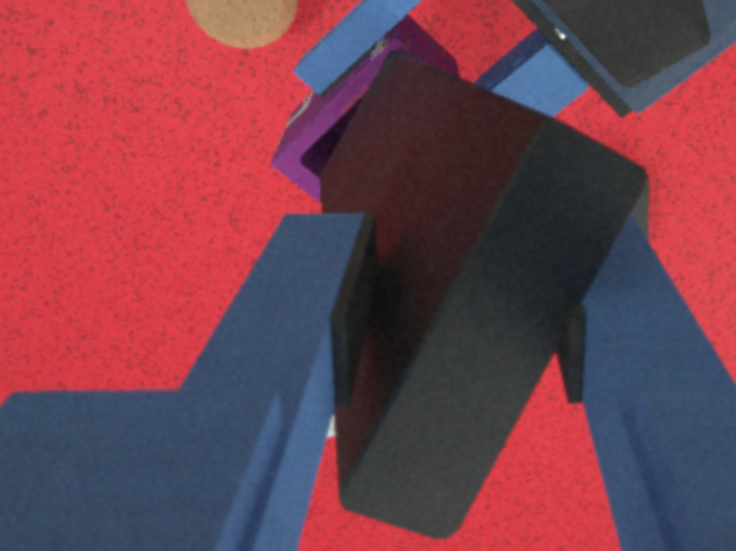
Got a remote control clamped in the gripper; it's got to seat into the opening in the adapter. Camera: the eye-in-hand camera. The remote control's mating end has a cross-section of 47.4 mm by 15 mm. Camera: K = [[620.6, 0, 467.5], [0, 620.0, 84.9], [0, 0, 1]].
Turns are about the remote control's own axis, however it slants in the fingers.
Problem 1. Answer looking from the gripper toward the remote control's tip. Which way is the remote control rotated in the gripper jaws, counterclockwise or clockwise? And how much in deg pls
Clockwise, 30 degrees

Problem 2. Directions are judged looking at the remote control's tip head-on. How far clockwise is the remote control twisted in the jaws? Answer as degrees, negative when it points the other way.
-30

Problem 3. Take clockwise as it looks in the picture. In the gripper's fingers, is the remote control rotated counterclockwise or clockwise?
Clockwise
